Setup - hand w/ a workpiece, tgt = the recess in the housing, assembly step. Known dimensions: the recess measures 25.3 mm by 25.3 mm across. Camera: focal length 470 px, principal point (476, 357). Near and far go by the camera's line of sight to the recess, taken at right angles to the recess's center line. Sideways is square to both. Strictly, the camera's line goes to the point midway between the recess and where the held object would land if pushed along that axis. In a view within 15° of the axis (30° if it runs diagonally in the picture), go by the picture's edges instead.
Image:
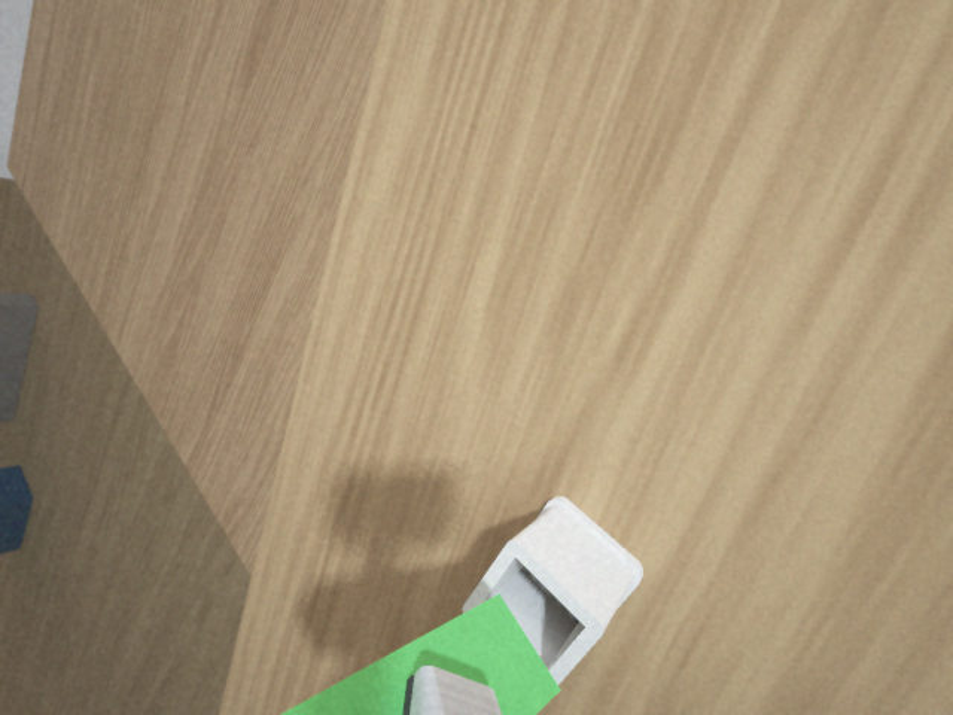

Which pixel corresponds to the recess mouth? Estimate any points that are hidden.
(526, 619)
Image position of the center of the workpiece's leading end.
(501, 663)
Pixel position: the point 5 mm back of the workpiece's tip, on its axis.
(489, 672)
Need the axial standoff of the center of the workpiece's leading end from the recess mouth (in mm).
18 mm
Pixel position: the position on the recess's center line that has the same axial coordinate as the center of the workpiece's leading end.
(495, 656)
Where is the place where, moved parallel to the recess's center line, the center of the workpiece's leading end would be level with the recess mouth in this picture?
(532, 625)
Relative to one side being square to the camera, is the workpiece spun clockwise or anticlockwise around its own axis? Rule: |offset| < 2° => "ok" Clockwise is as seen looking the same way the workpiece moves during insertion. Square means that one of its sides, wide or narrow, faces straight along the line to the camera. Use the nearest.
anticlockwise
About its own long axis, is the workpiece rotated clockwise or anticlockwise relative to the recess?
clockwise
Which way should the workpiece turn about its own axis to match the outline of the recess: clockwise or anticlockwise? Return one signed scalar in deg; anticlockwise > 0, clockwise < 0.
7
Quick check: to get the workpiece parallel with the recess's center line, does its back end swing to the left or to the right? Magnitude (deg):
right, 10°
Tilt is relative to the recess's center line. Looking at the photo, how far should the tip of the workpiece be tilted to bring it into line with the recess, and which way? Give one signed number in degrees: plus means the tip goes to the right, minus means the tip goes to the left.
-10°
